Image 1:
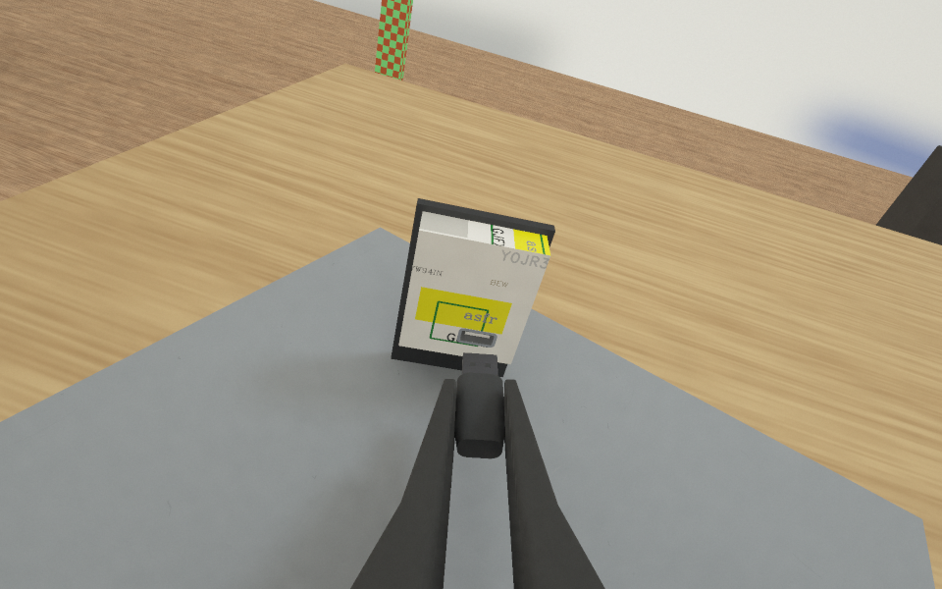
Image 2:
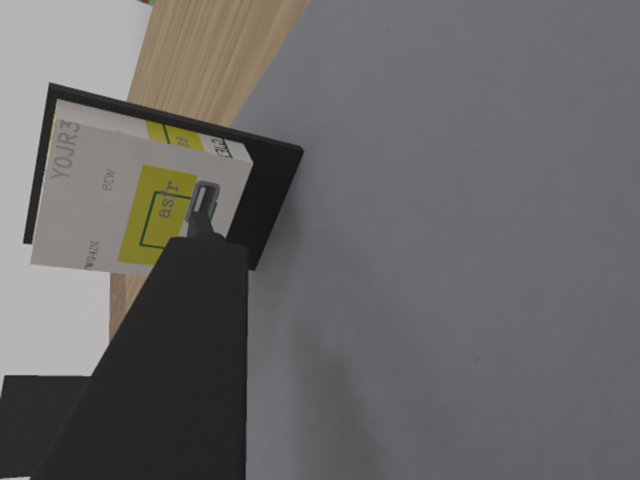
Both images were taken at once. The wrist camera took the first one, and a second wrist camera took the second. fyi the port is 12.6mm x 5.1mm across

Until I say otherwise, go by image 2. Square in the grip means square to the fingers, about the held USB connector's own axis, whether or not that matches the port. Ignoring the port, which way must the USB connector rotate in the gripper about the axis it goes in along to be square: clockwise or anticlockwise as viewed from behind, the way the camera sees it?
anticlockwise
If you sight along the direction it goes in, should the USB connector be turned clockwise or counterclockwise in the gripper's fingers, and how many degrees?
Counterclockwise, 5.1 degrees
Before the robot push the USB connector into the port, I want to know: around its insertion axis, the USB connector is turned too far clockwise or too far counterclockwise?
Too far counterclockwise
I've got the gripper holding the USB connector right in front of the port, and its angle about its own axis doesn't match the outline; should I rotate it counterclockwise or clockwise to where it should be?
Rotate it 7.4° clockwise.
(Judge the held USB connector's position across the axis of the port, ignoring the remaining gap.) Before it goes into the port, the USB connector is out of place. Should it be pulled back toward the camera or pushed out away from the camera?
Pushed out
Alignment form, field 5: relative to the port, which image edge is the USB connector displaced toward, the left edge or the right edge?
Left edge
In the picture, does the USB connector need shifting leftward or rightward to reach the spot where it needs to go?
It needs shifting rightward.
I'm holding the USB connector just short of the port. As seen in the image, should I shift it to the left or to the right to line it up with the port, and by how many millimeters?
To the right, 4 mm
